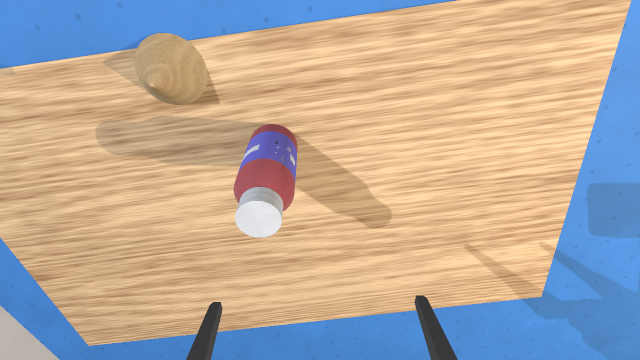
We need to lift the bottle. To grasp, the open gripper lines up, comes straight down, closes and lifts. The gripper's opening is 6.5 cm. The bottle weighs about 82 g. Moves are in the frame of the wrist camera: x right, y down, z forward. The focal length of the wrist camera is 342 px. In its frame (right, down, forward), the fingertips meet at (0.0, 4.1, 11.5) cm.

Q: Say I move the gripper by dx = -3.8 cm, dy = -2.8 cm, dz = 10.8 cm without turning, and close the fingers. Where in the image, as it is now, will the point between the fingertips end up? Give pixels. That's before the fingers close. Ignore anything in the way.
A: (260, 199)

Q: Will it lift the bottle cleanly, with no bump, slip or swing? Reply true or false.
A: true

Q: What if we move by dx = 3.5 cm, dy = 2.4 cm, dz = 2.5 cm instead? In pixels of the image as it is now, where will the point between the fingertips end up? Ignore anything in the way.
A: (405, 339)

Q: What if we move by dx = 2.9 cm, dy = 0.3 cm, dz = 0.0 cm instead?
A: (405, 310)
